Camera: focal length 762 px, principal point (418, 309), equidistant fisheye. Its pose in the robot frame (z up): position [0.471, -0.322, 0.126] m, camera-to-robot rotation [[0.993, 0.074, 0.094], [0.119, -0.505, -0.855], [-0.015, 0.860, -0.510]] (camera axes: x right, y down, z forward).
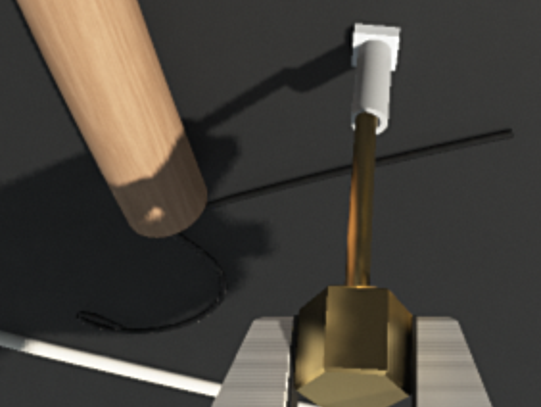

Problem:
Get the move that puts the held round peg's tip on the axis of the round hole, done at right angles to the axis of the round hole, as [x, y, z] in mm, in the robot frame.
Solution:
[0.7, -3.3, 0.0]
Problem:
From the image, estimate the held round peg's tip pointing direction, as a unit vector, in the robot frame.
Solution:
[-0.02, 0.02, -1.00]
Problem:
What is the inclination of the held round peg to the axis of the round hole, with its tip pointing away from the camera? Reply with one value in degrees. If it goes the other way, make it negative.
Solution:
-1.4
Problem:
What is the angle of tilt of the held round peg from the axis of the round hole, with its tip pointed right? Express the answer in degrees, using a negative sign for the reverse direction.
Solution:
-1.0
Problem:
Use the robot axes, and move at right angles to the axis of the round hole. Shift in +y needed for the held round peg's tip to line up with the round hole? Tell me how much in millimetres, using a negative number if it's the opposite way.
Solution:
-3
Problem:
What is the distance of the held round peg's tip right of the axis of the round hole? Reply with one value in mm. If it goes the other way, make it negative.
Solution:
-1
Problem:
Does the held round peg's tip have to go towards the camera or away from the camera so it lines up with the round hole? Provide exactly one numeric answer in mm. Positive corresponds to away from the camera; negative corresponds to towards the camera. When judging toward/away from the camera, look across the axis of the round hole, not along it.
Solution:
3
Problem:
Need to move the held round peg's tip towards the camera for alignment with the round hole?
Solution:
no
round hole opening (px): (369, 121)
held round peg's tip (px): (366, 117)
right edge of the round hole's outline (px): (380, 122)
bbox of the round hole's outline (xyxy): [357, 113, 380, 130]
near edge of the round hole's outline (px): (369, 113)
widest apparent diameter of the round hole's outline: 23 px
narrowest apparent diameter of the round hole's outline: 16 px
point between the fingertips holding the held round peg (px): (356, 324)
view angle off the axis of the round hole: 45.5°
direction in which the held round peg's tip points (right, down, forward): [0.00, -0.87, 0.49]
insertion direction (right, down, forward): [0.02, -0.86, 0.51]
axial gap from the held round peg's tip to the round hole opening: 2 mm
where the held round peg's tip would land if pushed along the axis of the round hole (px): (366, 109)
